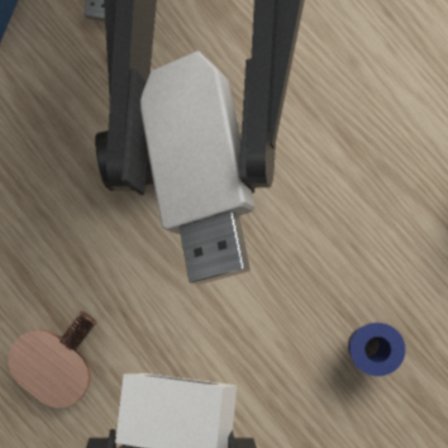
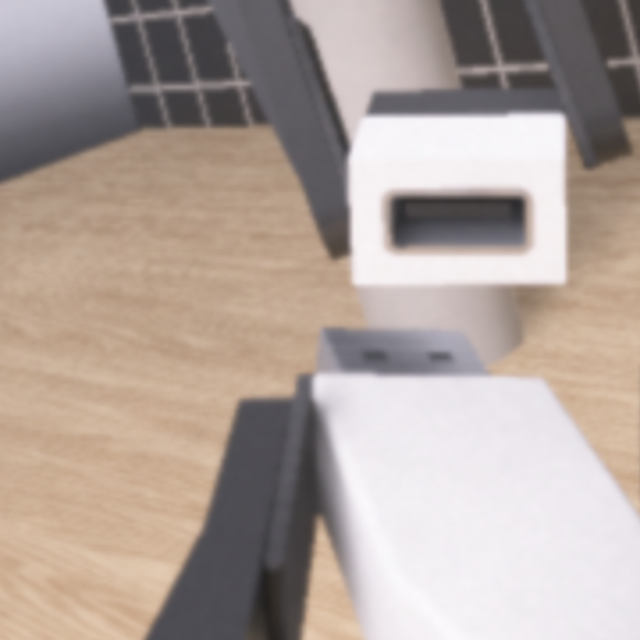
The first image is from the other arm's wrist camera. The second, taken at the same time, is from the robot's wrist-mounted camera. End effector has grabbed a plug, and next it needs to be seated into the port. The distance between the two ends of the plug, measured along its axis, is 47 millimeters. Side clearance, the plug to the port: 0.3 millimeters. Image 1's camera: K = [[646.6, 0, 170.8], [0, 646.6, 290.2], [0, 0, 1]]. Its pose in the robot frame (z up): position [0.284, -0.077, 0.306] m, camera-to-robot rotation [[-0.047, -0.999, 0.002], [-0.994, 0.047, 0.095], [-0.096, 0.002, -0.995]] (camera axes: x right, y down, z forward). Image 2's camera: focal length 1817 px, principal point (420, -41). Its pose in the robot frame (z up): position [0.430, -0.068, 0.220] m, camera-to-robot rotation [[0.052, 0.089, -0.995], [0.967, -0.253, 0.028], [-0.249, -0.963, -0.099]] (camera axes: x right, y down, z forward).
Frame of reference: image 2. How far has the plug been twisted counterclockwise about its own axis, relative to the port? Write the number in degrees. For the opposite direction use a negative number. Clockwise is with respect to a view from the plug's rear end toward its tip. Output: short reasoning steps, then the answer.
Across its tip, its midline runs from (316, 352) to (460, 354)
Matched to the port, that would run from (316, 363) to (460, 344)
So it's rolled about 9° clockwise
Answer: -9

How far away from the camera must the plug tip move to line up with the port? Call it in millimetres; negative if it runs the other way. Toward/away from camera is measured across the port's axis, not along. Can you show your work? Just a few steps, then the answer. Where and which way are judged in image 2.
Image 2: tip at (389, 353), port at (457, 221)
Image 1: tip at (219, 277), port at (181, 379)
Let g be the gap along the axis, d the offset away from image 2's camera, and s the offset to the right in image 2
s ≈ -3.8 mm
In image 2 it looks 11.3 mm out along the axis: 0.35 g + 0.94 d + 0.03 s = 11.3
In image 1 it looks 21.1 mm out along the axis: 1.0 g + 0.05 d + 0.03 s = 21.1
Solving: g = 21.0 mm, d = 4.3 mm
Answer: -4.3

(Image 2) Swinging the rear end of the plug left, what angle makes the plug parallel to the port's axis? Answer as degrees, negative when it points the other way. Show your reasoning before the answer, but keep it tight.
Tip at (389, 353)
30 mm back along its center line: (486, 538)
If it were straight, that would be at (348, 548)
The difference has a component of 134.9 px right
At about 15.34 px/mm, that's 134.9 / 15.34 = 8.8 mm
Its rear end leans asin(8.8 / 30) = 17° that way, so its tip points left
Answer: 17

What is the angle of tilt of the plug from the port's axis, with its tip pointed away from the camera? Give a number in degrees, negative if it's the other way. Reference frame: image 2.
3

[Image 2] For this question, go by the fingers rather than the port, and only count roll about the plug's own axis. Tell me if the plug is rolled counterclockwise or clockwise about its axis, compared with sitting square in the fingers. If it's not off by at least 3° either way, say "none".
clockwise

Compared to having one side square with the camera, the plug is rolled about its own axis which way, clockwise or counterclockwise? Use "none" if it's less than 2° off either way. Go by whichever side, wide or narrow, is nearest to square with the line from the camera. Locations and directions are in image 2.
clockwise
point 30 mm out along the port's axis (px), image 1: (198, 228)
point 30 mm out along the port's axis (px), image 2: (437, 360)
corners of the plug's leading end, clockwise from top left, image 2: (319, 326), (463, 329), (457, 380), (313, 378)
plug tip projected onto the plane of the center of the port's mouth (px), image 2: (409, 257)
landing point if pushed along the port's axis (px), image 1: (208, 382)

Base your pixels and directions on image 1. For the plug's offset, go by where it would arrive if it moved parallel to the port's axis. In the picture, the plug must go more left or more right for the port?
More left

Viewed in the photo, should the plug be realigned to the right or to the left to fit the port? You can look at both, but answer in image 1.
Left

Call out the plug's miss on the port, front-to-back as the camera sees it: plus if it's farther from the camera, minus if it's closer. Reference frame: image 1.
+2.2 mm

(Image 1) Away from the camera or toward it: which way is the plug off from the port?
away

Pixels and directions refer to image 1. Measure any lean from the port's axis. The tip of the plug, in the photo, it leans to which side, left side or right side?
right

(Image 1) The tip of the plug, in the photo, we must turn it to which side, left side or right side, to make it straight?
left
